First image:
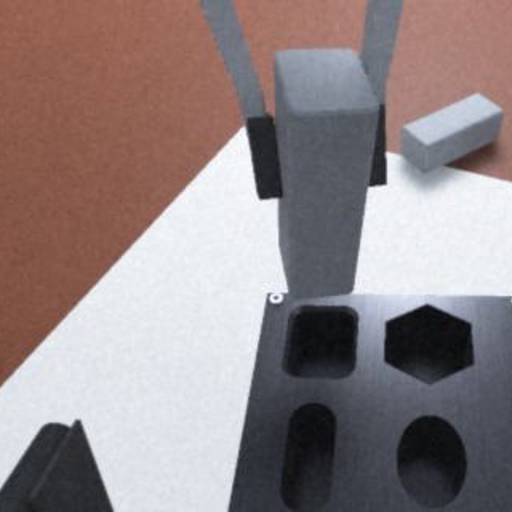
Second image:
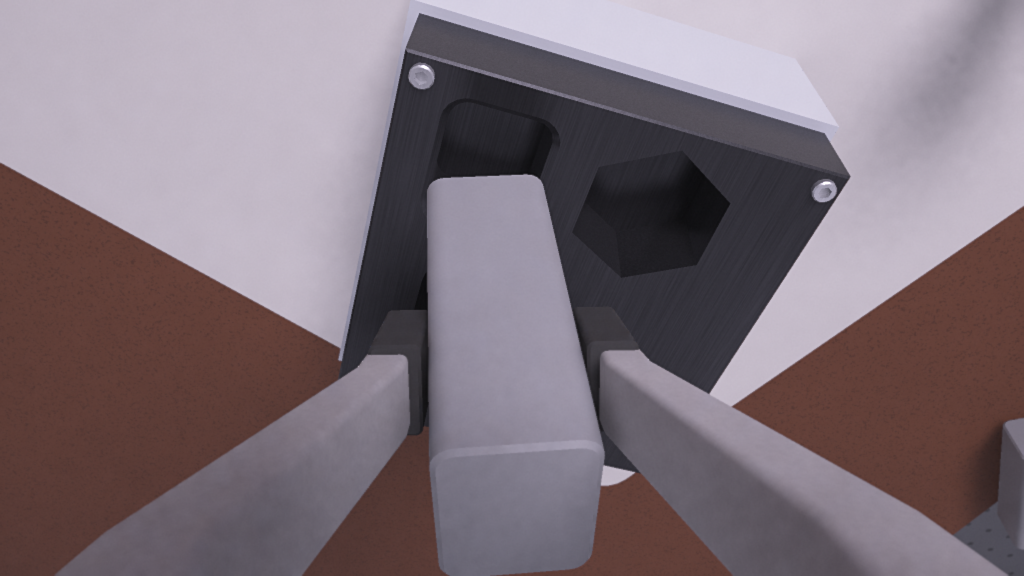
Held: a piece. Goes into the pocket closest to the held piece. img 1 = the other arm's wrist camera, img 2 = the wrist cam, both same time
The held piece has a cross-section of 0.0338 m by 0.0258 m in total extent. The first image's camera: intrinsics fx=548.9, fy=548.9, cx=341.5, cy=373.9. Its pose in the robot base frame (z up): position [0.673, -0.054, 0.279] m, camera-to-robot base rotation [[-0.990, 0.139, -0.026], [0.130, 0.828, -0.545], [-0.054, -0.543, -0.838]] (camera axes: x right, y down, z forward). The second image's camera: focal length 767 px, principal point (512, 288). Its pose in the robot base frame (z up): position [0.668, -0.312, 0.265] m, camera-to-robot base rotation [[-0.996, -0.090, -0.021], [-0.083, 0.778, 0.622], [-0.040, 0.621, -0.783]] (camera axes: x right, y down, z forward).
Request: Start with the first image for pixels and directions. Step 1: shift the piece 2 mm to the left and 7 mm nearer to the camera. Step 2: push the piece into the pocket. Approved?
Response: Not yet. Tilt the piece's tail end 8 degrees to the left, pivoting on its tip. Roll it 16 degrees clockwise, as seen from its tail end. Then make that move, and push it straight in.
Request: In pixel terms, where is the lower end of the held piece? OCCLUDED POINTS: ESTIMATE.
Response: (315, 266)
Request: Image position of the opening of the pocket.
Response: (321, 340)
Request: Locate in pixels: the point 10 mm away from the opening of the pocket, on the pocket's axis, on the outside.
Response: (319, 326)
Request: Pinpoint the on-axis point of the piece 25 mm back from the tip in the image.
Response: (317, 217)
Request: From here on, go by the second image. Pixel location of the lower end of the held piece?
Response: (486, 237)
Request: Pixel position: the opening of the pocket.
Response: (487, 174)
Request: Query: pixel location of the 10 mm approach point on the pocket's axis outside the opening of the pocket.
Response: (485, 193)
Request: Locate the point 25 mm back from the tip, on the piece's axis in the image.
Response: (494, 307)
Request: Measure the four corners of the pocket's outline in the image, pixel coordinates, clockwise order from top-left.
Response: (452, 100), (558, 130), (519, 239), (423, 214)
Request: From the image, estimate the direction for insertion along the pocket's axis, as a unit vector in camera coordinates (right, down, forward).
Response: [0.04, -0.62, 0.78]
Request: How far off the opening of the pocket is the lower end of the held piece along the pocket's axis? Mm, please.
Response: 40 mm
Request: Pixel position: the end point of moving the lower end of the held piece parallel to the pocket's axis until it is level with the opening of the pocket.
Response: (495, 154)
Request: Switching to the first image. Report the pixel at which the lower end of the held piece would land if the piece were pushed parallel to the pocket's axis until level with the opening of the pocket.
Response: (323, 328)
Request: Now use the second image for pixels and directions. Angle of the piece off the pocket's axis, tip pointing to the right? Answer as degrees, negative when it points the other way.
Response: -8
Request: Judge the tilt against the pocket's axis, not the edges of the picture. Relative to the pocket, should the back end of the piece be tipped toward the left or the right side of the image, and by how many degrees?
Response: Toward the left side, 8 degrees
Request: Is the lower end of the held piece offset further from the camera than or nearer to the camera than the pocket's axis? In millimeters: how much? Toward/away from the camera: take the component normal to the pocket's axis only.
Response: 7 mm nearer
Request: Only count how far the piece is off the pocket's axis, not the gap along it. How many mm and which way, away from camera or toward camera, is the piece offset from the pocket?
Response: 7 mm toward the camera.
